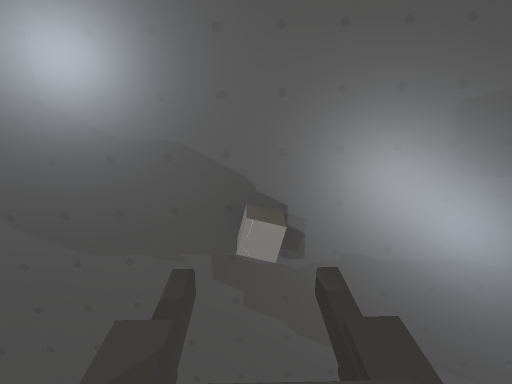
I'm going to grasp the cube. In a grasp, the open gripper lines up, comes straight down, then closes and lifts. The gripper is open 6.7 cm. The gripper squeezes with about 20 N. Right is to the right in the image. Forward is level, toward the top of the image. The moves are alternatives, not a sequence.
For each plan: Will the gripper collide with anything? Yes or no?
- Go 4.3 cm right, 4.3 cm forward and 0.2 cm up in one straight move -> No
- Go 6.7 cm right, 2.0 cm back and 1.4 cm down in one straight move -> No
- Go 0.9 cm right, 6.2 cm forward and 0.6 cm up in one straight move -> No
